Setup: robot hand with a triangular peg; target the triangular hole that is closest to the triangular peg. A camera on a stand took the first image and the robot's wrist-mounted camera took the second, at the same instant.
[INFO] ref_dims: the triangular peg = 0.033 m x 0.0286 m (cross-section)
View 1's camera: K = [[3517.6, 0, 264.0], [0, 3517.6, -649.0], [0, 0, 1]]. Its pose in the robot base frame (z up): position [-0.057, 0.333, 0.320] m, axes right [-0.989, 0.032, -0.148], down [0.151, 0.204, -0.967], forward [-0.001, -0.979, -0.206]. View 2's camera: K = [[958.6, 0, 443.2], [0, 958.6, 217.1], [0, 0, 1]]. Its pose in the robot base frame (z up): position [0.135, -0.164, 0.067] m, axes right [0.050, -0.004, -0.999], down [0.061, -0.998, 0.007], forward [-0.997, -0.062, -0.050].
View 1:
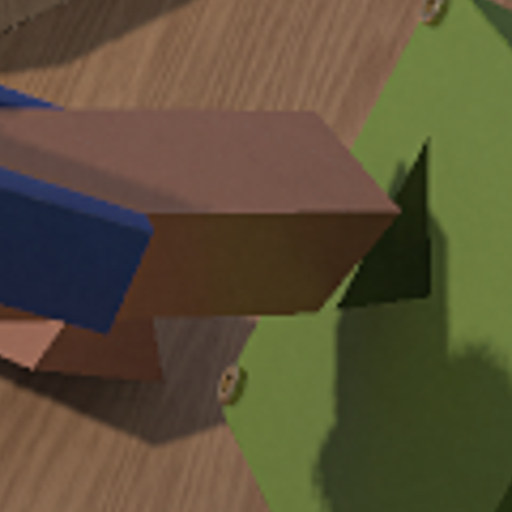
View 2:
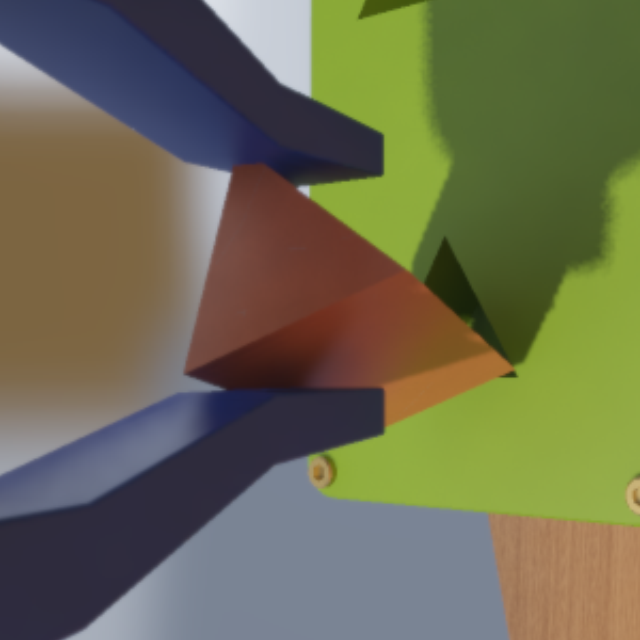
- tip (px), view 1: (343, 211)
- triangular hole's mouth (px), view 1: (397, 246)
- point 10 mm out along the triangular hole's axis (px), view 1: (345, 224)
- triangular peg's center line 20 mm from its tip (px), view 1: (235, 212)
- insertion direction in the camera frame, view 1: [0.85, 0.44, 0.29]
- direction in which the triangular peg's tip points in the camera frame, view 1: [0.89, 0.10, 0.45]
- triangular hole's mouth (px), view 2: (446, 329)
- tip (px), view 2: (420, 359)
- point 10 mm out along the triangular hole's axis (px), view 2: (416, 328)
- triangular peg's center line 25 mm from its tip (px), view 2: (375, 329)
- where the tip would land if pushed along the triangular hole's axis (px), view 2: (445, 359)
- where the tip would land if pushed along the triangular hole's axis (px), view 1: (388, 231)
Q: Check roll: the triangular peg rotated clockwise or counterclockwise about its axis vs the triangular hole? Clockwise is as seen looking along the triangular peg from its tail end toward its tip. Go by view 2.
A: counterclockwise
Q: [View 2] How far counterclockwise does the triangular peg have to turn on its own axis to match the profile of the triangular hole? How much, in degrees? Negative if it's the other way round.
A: -25
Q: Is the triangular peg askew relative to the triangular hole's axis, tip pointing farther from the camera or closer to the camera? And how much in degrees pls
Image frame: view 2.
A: 18° farther
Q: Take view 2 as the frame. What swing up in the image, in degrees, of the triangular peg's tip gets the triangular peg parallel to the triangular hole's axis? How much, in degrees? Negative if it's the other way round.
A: 13
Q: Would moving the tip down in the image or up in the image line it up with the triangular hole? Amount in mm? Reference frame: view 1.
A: 1.7 mm down
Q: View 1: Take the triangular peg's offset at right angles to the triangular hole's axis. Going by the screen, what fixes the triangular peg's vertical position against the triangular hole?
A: Bring it lower
